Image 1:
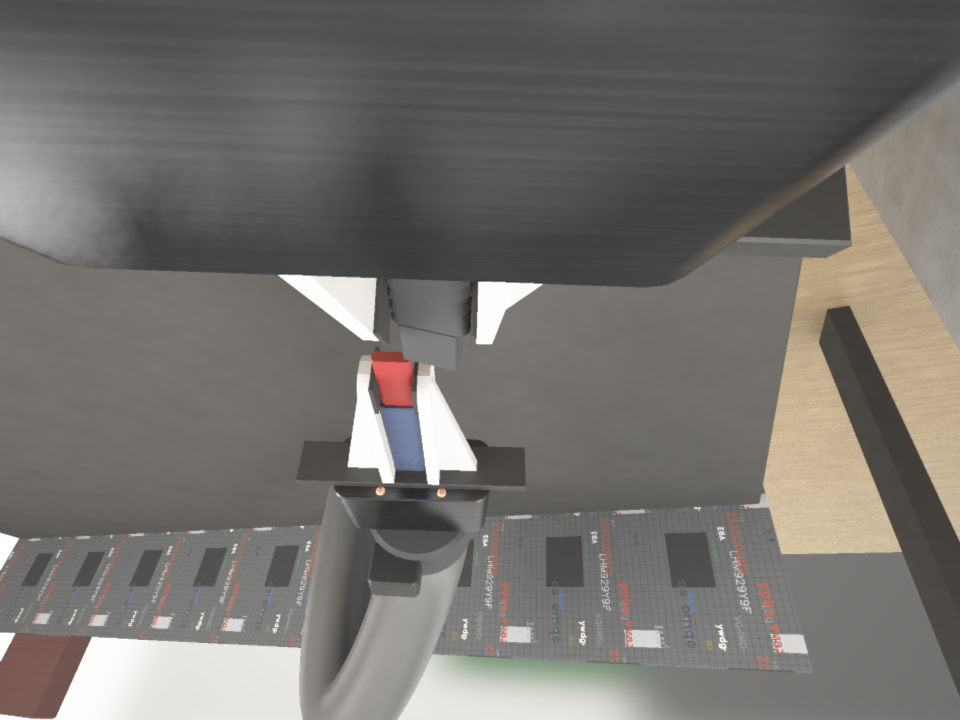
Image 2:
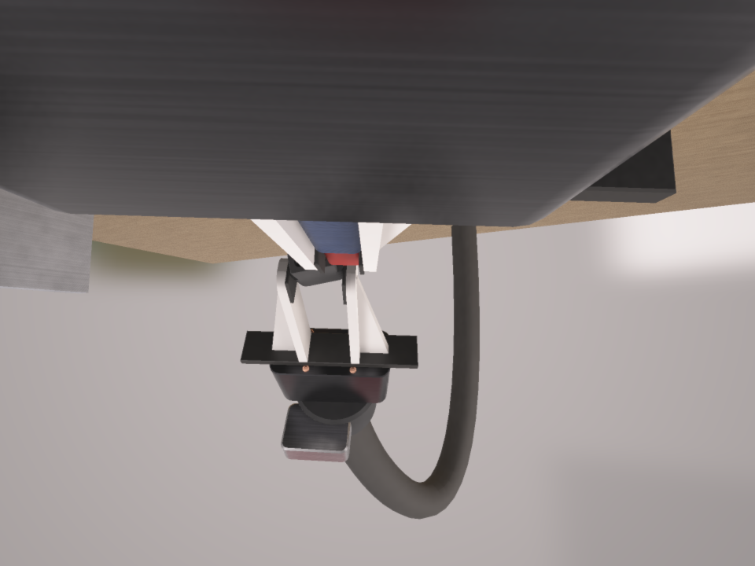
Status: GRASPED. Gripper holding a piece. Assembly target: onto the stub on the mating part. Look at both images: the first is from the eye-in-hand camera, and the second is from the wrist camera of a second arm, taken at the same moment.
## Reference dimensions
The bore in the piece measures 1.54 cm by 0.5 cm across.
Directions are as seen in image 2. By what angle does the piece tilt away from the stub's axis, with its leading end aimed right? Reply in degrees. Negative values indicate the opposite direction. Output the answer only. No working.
0

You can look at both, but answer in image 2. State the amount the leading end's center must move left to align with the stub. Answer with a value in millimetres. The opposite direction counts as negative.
-16.3

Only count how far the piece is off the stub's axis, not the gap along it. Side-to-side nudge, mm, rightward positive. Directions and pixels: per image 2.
16.3 mm

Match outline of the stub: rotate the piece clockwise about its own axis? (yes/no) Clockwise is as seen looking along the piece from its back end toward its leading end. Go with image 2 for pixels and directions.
no

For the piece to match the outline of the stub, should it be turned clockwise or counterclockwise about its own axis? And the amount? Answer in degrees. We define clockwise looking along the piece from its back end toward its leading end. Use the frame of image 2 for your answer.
13° counterclockwise

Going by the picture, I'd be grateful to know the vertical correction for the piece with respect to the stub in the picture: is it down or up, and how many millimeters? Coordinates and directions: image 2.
Down, 0.7 mm

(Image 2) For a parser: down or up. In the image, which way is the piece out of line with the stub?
up

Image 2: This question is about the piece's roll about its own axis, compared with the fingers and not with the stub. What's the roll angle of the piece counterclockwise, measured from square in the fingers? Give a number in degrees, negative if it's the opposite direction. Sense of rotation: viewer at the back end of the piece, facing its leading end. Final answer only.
-13
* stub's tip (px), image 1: [391, 356]
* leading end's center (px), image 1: [433, 354]
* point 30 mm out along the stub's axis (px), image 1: [381, 306]
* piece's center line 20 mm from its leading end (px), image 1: [431, 322]
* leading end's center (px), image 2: [310, 259]
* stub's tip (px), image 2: [344, 260]
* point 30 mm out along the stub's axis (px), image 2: [348, 271]
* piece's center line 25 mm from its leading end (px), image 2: [317, 268]
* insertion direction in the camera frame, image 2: [0.01, -0.15, -0.99]
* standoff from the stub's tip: 2.1 mm
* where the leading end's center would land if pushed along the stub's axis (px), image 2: [309, 258]
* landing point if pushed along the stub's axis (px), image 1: [433, 357]

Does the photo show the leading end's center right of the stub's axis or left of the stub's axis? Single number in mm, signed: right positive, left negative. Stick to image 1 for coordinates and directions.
16.0

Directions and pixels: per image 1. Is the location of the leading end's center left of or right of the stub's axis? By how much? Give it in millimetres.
16.0 mm right
